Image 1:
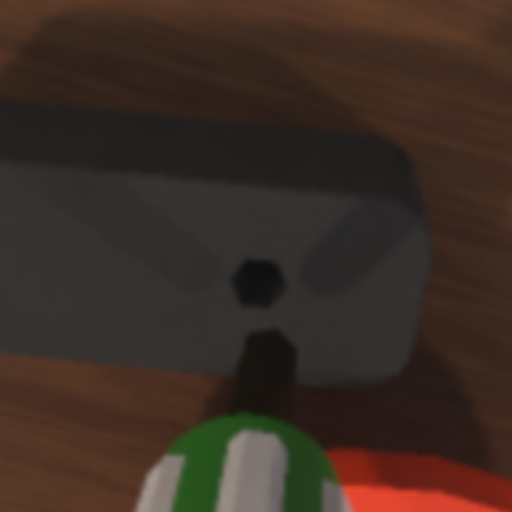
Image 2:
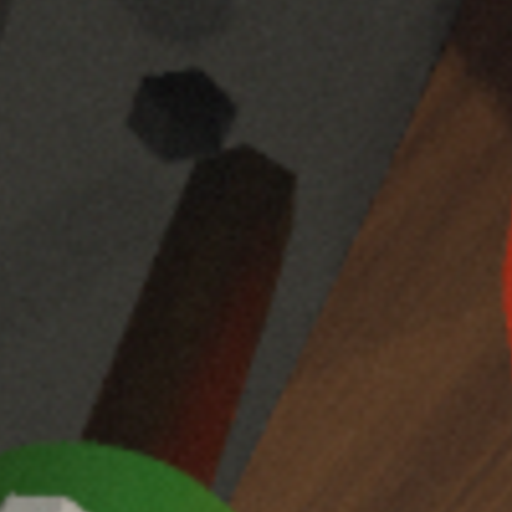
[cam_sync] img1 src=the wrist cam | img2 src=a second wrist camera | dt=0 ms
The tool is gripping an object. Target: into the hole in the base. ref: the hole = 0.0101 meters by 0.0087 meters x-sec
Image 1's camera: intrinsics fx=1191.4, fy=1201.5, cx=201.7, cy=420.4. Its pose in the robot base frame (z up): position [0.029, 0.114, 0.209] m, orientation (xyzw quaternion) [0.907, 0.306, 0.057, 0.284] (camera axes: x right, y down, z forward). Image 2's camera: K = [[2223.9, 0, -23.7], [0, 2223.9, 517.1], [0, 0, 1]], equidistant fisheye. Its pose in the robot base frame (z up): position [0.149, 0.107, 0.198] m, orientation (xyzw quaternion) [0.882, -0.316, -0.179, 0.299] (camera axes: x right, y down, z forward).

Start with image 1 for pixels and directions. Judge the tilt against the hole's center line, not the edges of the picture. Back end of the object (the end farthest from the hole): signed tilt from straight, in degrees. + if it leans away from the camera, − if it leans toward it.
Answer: -8.8°
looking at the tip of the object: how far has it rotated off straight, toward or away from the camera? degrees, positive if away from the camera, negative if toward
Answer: +8.8°
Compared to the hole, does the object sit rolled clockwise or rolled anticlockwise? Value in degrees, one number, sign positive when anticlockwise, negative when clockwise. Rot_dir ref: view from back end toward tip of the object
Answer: +19.3
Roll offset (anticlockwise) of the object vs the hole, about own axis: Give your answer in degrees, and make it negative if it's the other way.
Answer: +19.3
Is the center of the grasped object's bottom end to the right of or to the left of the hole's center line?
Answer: right
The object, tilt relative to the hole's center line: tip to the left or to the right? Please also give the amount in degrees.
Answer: right, 2.1°
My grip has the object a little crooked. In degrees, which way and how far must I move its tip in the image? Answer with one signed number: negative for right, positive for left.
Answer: 2.1°
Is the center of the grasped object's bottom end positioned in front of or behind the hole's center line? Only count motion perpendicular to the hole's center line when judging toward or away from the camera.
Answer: behind
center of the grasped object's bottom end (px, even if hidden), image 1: [268, 353]
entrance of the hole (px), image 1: [258, 284]
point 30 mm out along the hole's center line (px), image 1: [252, 378]
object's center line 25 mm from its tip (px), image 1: [259, 417]
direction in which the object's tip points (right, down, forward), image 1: [0.10, -0.41, 0.90]
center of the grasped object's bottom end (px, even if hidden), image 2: [246, 190]
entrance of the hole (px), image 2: [181, 116]
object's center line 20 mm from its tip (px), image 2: [196, 325]
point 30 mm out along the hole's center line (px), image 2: [160, 311]
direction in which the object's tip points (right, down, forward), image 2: [0.28, -0.62, 0.73]
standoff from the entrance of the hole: 12.9 mm
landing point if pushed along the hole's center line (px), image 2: [249, 113]
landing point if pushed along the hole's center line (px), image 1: [270, 314]
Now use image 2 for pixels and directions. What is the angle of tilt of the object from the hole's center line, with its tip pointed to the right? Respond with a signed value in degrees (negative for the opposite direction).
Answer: +9.1
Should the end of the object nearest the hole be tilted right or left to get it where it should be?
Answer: left
